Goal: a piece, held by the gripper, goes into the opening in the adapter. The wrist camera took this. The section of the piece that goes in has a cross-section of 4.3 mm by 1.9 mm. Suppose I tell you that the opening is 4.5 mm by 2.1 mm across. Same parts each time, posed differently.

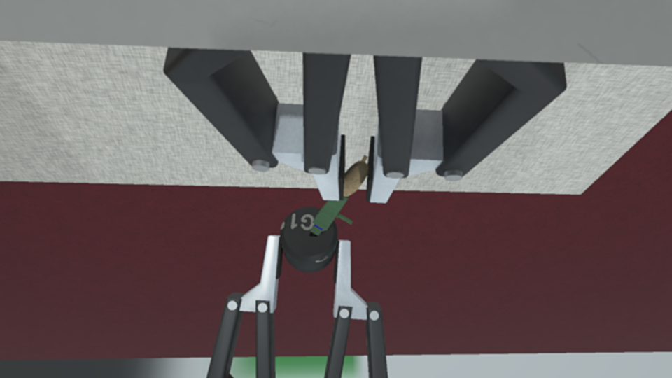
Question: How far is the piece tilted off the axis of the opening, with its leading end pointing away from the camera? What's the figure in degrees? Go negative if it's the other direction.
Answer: 0

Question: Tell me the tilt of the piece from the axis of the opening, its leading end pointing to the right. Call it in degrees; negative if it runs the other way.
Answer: -13
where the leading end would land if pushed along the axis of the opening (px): (315, 236)

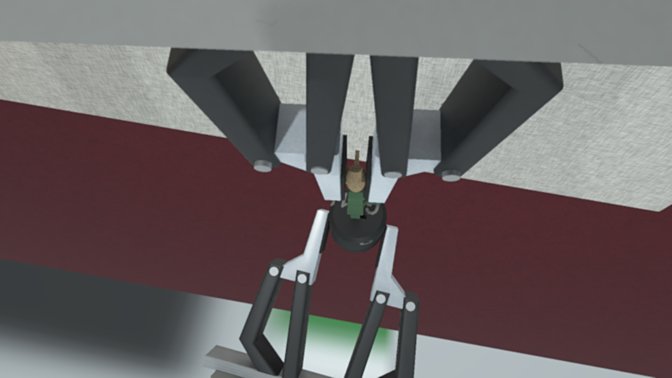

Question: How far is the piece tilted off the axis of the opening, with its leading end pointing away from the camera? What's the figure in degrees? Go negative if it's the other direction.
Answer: +3

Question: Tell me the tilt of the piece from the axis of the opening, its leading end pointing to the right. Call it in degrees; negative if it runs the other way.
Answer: 0
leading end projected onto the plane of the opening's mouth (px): (355, 217)

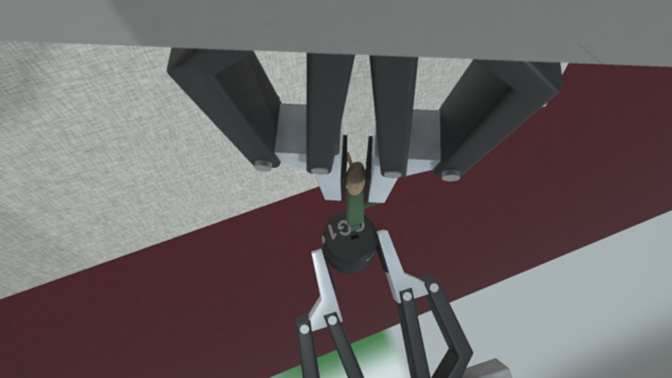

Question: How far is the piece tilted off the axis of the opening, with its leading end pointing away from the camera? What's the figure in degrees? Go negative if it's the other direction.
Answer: 0

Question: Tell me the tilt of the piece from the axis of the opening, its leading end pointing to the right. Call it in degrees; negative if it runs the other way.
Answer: 0
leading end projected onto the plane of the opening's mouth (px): (354, 236)

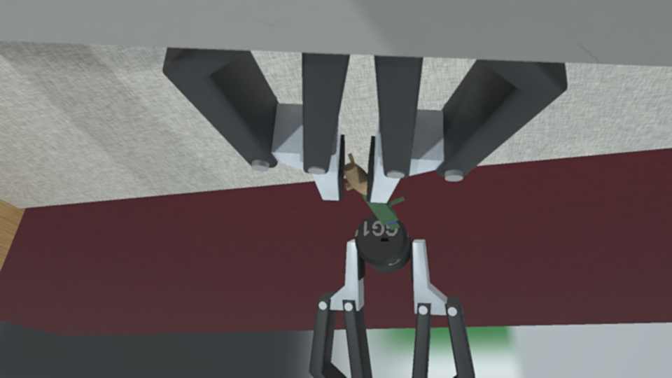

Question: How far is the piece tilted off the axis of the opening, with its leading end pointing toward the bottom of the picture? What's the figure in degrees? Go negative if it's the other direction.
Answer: +2

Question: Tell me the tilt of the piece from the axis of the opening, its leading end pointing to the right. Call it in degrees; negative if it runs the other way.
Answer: +3
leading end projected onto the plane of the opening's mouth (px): (402, 238)

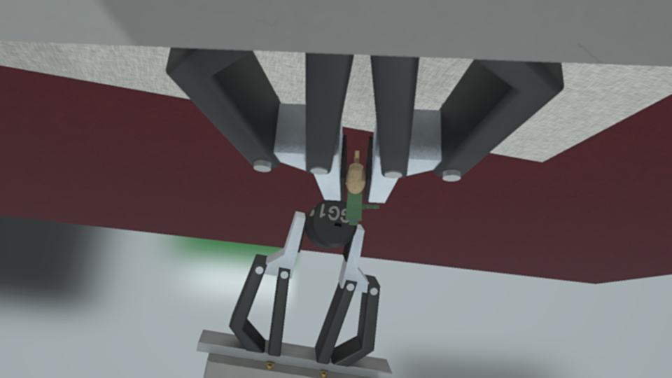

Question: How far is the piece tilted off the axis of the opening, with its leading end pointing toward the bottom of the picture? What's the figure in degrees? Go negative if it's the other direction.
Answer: +10

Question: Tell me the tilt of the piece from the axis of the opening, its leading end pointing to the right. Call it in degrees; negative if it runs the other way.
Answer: +12
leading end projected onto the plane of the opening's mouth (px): (337, 229)

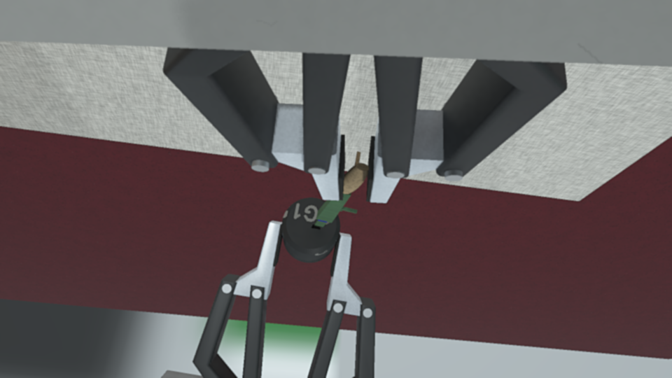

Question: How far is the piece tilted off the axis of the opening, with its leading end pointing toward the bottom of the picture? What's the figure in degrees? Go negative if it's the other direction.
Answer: 0

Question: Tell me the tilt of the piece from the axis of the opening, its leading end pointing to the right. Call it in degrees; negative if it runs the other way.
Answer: -8
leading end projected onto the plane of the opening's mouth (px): (318, 225)

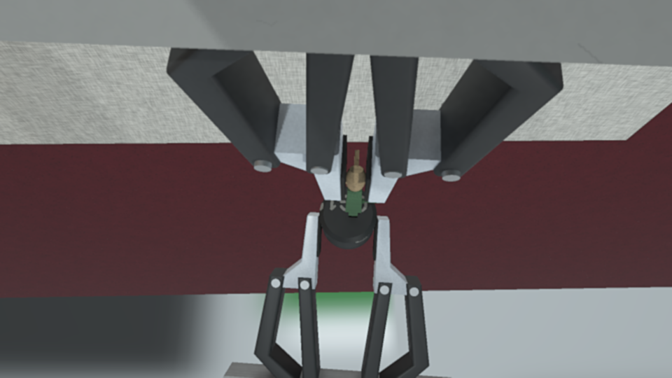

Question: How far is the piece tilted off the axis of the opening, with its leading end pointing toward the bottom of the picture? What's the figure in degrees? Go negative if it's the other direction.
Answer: -1

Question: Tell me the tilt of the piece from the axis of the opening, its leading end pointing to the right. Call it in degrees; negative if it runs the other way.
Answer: 0
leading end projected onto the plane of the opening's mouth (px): (353, 215)

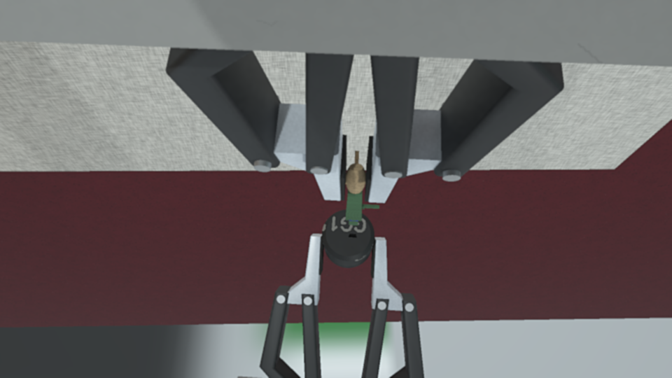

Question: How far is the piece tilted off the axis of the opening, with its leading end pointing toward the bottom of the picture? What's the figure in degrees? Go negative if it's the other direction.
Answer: 0

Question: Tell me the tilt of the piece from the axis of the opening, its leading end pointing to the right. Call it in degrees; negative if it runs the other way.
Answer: 0
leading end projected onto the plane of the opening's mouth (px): (352, 235)
